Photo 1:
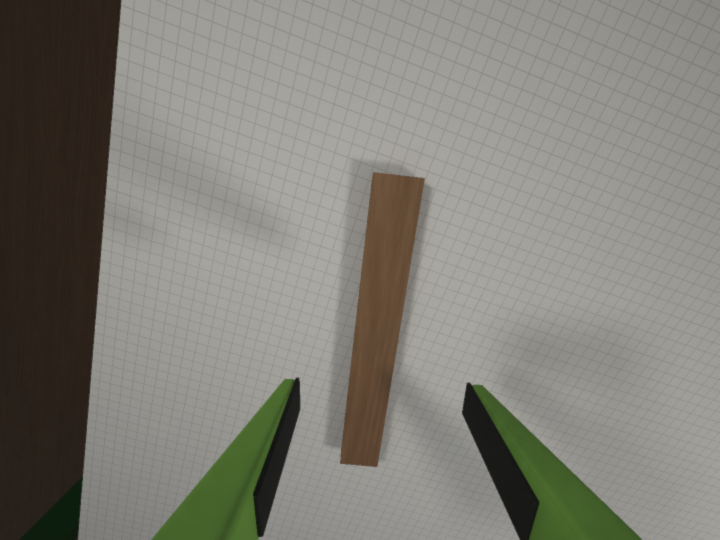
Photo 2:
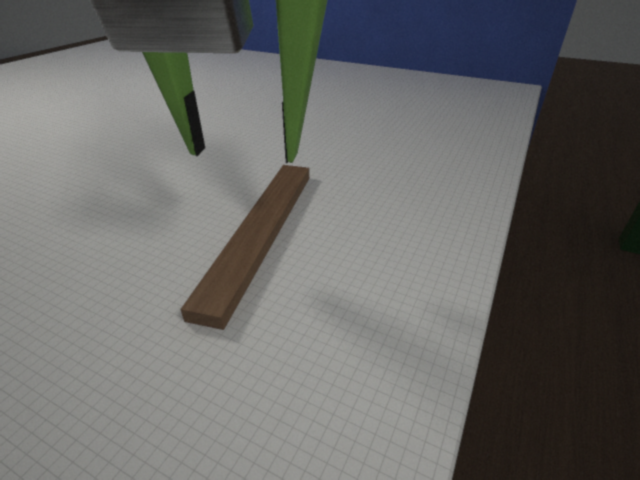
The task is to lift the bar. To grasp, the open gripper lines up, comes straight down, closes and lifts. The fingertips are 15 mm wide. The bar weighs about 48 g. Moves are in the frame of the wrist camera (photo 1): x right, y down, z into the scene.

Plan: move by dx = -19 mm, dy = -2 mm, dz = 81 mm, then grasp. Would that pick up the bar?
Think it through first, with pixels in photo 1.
Open fingertips: (299, 335) and (390, 338)
Their height above the table: 6 mm
Way in: a finger hits the bar at (392, 352).
Answer: No
